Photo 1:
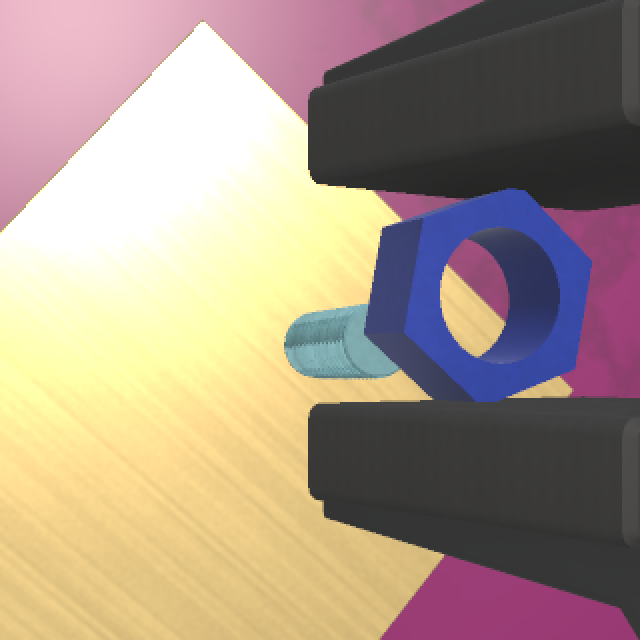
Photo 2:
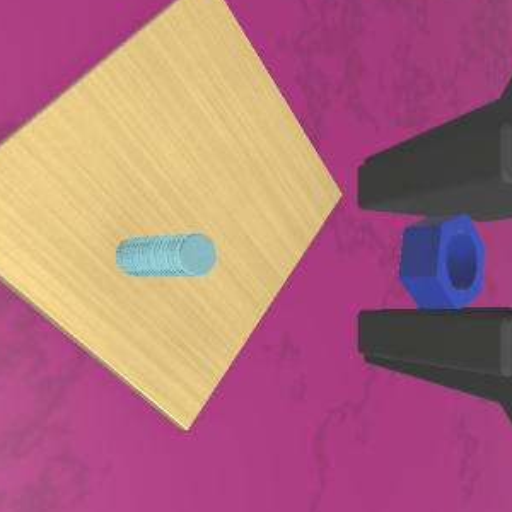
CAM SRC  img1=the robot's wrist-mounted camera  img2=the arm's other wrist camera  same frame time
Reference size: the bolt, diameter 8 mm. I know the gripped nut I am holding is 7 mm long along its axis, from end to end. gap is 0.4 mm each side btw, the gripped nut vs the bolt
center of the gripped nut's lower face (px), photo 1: [453, 300]
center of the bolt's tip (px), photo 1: [379, 340]
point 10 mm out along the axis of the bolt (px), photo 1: [416, 337]
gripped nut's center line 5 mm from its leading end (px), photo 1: [487, 296]
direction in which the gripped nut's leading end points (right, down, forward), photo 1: [-0.38, 0.00, 0.92]
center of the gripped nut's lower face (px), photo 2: [423, 262]
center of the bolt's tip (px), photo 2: [199, 254]
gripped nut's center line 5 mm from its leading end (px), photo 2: [451, 261]
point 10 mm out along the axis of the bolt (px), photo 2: [236, 253]
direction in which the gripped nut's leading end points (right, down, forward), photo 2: [-0.78, 0.00, 0.63]
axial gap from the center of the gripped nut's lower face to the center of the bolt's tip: 41.0 mm
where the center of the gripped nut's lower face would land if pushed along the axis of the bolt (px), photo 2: [243, 265]
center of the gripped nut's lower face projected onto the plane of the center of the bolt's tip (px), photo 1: [284, 323]

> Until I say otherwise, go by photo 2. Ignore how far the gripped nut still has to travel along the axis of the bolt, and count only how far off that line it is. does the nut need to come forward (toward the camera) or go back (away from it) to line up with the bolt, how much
forward, 10.1 mm

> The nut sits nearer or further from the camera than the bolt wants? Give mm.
Further, 10.1 mm.

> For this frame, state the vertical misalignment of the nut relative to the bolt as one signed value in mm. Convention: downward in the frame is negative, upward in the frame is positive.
-2.2 mm

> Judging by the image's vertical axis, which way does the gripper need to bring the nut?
Up

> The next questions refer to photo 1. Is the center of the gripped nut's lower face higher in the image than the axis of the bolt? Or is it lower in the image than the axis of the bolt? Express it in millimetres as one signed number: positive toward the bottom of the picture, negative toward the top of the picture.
-2.7

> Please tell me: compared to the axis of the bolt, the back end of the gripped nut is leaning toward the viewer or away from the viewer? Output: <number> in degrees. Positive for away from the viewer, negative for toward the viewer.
2.6
